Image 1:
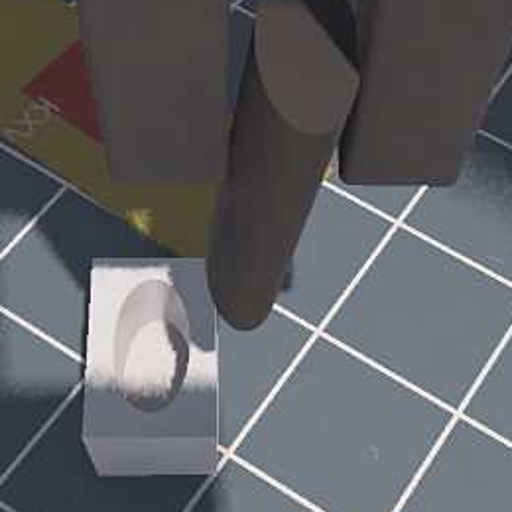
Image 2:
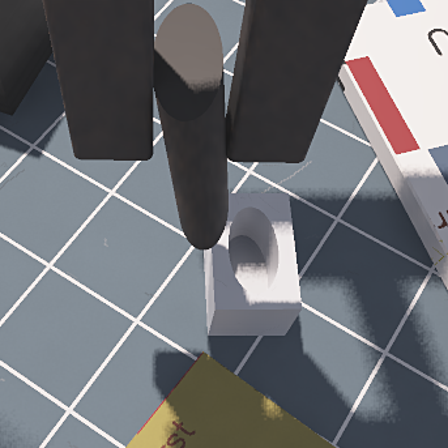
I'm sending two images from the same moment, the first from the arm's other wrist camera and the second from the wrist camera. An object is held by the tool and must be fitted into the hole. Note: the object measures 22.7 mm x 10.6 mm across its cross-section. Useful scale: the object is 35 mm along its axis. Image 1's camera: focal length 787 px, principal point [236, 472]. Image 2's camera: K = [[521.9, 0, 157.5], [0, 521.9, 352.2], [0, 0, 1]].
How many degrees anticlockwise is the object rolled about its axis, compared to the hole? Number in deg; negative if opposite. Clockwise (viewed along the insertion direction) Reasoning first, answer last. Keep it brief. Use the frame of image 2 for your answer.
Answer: Across its lower end, its midline runs from [178, 204] to [228, 200]
Matched to the hole, that would run from [178, 205] to [228, 200]
So it's rolled about 1° clockwise
=> -1
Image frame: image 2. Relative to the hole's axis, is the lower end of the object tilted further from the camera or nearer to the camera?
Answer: further
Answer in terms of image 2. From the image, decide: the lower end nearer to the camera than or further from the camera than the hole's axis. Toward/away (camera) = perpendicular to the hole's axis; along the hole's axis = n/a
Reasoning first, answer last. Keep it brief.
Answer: Image 2: lower end at [203, 202], hole at [253, 248]
Image 1: lower end at [243, 259], hole at [151, 343]
Let g be the gap along the axis, d the offset away from image 2's camera, and s the offset to the right in image 2
s ≈ -13.6 mm
In image 2 it looks 5.8 mm out along the axis: 0.54 g + 0.84 d + 0.08 s = 5.8
In image 1 it looks 9.2 mm out along the axis: 0.5 g - 0.78 d + 0.38 s = 9.2
Solving: g = 20.7 mm, d = -5.1 mm
=> nearer
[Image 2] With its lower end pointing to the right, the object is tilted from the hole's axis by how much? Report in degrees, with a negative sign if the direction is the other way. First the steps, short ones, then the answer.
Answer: Lower end at [203, 202]
30 mm back along its center line: [190, 88]
If it were straight, that would be at [220, 85]
The difference has a component of 29.1 px to the left
At about 6.4 px/mm, that's 29.1 / 6.4 = 4.5 mm
Its top leans asin(4.5 / 30) = 9° that way, so its lower end points to the right
=> +9
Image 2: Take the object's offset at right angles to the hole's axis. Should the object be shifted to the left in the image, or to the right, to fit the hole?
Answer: It should be shifted to the right.
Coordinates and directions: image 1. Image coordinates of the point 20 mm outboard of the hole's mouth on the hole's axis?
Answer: [138, 271]
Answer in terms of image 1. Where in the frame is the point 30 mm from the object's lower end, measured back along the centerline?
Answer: [295, 85]
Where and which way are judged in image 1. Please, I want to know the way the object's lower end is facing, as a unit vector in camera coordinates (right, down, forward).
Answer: [-0.17, 0.35, 0.92]
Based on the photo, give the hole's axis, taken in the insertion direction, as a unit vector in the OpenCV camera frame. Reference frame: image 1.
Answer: [-0.01, 0.34, 0.94]
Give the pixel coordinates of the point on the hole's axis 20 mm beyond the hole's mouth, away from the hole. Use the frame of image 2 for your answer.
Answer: [270, 199]
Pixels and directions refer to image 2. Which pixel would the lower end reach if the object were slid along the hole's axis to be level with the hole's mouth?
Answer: [195, 253]
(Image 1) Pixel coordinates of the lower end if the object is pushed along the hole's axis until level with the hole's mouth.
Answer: [241, 336]
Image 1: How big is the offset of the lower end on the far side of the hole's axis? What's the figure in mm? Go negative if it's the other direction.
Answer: +0.3
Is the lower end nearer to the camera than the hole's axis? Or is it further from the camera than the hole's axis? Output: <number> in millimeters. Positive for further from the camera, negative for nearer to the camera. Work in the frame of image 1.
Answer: +0.3
